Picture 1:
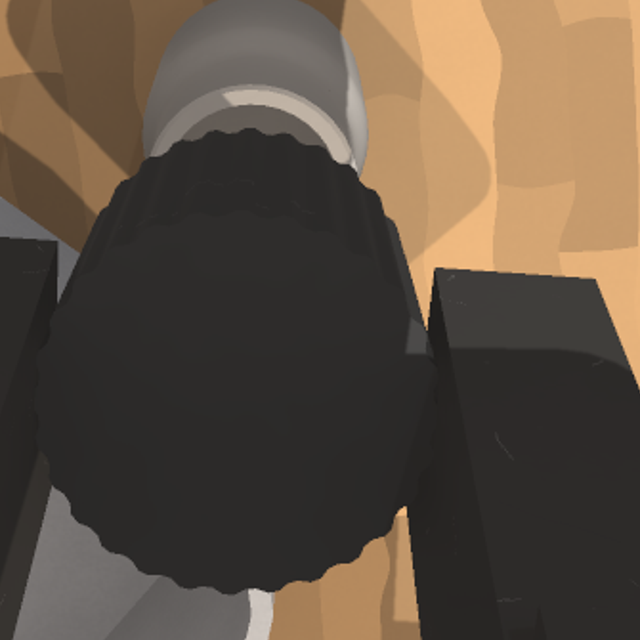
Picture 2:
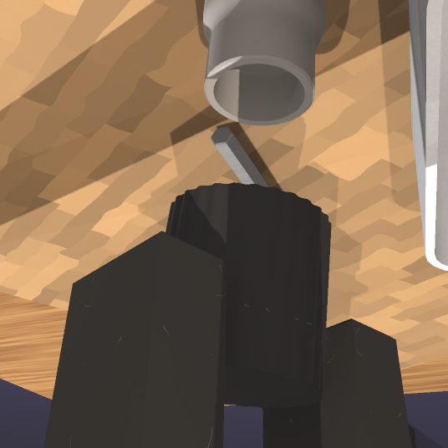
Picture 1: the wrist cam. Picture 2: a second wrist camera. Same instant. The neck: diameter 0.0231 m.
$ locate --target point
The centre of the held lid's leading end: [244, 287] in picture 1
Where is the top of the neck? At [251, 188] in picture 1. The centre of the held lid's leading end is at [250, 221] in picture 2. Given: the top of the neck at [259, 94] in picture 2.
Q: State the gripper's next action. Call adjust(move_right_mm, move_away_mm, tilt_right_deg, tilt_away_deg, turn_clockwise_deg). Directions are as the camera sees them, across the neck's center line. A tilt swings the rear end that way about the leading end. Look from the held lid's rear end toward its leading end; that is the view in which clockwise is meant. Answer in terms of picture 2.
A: adjust(0.2, -0.3, 3, -4, 0)
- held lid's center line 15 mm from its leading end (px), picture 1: [240, 343]
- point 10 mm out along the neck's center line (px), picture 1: [249, 219]
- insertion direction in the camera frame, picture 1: [0.03, -0.30, 0.95]
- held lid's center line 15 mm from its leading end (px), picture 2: [240, 301]
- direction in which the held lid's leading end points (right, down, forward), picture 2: [0.11, -0.84, 0.54]
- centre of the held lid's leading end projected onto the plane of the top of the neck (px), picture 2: [257, 94]
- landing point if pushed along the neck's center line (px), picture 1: [251, 185]
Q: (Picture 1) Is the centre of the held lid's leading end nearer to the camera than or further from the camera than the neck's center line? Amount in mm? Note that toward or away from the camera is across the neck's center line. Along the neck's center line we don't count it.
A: 0.4 mm nearer
